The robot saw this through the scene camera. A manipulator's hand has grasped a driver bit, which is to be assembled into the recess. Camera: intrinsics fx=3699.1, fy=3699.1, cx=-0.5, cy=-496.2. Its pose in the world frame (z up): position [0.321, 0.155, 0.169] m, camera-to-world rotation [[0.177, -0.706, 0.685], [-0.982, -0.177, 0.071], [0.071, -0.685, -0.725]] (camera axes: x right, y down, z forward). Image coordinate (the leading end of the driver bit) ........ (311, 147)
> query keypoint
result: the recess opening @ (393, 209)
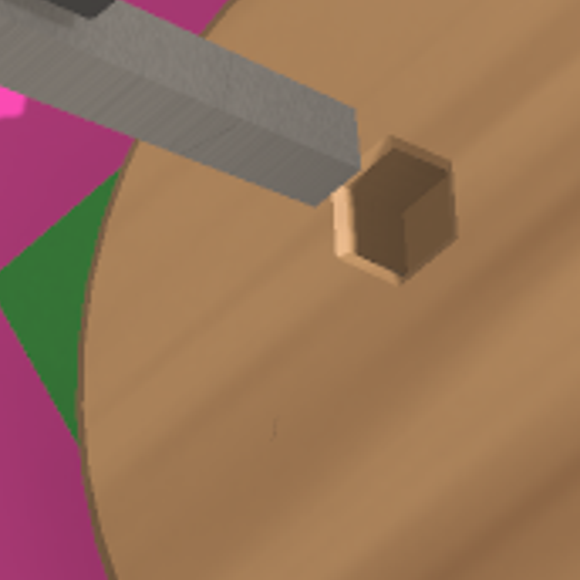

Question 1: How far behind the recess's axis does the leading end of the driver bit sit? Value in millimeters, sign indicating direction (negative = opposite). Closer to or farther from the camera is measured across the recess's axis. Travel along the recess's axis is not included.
+2.4
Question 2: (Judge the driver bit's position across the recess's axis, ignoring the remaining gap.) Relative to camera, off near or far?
Far
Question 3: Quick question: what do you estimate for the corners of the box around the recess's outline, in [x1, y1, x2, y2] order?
[341, 148, 447, 272]
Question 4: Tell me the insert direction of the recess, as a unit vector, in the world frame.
[0.39, -0.52, -0.76]
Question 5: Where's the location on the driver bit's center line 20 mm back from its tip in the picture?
(183, 93)
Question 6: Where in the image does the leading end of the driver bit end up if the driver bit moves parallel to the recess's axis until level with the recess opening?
(370, 173)
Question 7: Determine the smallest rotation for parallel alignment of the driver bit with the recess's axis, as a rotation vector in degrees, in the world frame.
[-6, 2, -4]
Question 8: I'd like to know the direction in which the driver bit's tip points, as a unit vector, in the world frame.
[0.45, -0.40, -0.80]
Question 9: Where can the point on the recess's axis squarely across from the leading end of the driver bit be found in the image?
(334, 184)
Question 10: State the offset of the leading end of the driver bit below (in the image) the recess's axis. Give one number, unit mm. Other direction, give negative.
-1.4
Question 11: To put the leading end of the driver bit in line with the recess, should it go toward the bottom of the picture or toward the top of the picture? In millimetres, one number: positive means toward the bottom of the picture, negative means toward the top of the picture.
+1.4
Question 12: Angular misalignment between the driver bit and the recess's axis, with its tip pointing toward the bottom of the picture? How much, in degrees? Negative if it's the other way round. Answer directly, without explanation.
0
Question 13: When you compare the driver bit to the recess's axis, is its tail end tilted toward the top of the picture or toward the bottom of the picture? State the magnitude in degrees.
0°
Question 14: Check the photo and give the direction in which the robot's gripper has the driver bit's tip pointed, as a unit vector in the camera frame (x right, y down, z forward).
[0.42, 0.30, 0.86]
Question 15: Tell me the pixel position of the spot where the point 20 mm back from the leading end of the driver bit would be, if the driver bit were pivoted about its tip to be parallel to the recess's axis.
(143, 74)
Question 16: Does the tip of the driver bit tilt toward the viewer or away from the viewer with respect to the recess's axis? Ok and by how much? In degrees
8° away
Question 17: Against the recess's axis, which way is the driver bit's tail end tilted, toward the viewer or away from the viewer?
Toward
